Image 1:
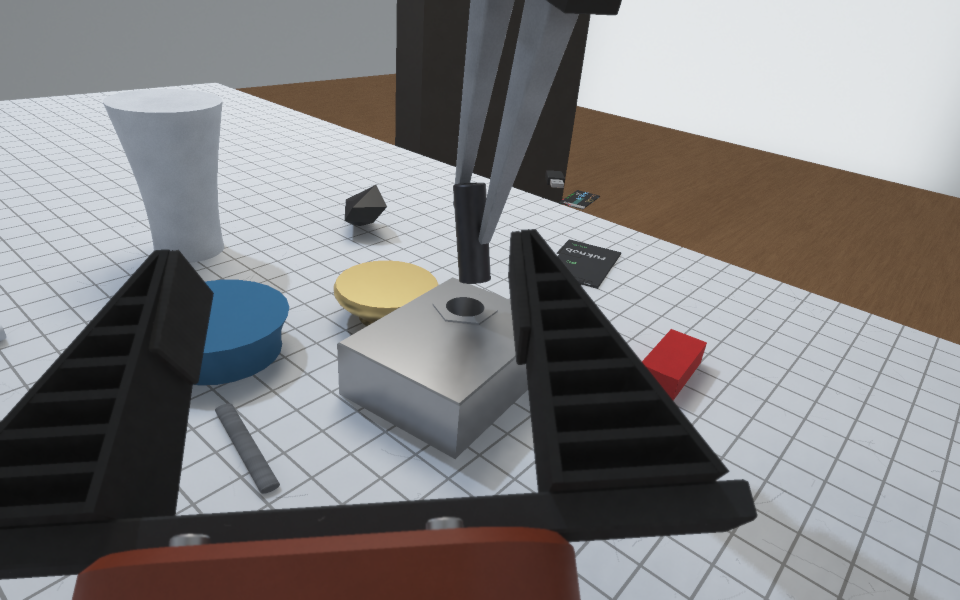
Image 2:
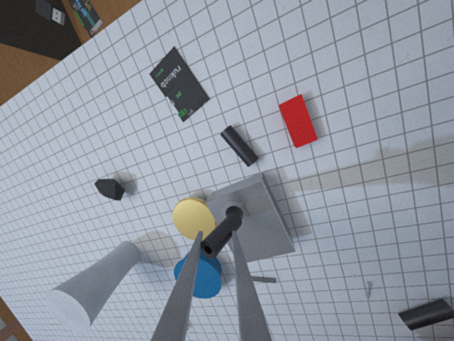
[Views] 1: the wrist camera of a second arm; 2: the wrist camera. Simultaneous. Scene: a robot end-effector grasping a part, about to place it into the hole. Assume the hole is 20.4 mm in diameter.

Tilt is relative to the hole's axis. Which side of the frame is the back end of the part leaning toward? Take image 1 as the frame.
Left
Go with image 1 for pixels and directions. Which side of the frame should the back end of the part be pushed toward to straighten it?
Right
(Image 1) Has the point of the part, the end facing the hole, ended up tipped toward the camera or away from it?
Toward the camera
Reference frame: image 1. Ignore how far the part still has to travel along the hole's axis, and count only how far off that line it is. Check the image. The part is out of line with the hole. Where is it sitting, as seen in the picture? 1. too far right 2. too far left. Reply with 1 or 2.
1
